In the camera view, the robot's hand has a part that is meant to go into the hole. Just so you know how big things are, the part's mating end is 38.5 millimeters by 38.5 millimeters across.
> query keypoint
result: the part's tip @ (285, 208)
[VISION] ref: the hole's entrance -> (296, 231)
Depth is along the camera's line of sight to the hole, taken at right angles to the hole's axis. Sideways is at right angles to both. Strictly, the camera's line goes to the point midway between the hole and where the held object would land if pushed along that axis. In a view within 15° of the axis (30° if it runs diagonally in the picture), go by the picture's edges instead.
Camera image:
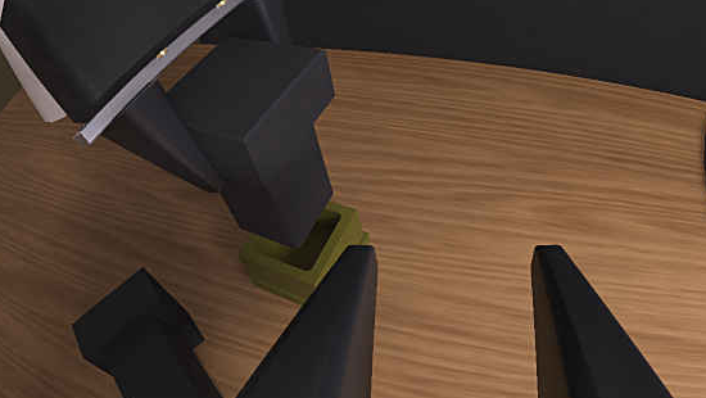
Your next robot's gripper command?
It's lined up and straight, so guide it straight in.
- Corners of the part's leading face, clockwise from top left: (275, 172), (335, 190), (298, 250), (236, 227)
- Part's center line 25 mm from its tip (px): (271, 176)
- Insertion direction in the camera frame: [-0.01, 0.63, 0.78]
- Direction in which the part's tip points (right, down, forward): [-0.01, 0.63, 0.78]
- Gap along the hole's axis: 21 mm
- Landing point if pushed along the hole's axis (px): (296, 231)
